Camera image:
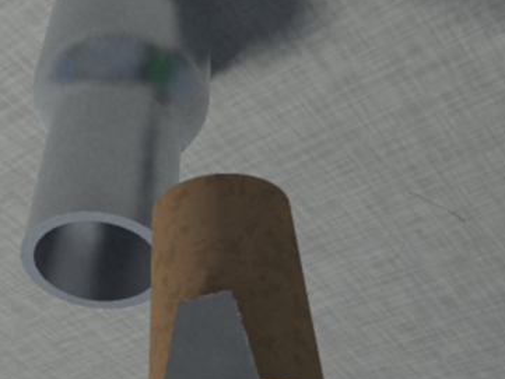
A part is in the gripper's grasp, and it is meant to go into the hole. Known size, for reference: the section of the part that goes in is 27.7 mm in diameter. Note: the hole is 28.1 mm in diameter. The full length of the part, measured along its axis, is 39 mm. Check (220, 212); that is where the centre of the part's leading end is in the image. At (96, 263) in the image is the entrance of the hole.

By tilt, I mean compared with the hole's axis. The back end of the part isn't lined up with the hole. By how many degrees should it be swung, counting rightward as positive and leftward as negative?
-5°
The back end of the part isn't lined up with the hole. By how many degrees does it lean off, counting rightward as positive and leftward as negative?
+5°
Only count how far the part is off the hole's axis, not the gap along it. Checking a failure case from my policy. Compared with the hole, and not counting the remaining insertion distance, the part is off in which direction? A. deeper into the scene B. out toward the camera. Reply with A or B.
B
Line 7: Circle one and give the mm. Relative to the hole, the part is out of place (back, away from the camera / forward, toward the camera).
Forward, toward the camera, 26 mm
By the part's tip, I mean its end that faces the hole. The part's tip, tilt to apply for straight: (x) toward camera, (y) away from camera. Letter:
y
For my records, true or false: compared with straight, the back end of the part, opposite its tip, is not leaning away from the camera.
False
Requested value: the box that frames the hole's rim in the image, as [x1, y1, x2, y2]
[33, 221, 160, 301]
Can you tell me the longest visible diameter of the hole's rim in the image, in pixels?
127 px
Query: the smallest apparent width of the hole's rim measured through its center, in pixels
79 px
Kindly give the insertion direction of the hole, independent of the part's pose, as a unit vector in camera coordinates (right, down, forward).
[0.10, -0.68, 0.72]
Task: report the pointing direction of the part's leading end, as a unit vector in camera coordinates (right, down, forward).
[0.01, -0.79, 0.61]
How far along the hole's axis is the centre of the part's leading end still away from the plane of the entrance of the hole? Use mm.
6 mm
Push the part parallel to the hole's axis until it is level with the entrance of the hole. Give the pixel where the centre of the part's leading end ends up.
(221, 191)
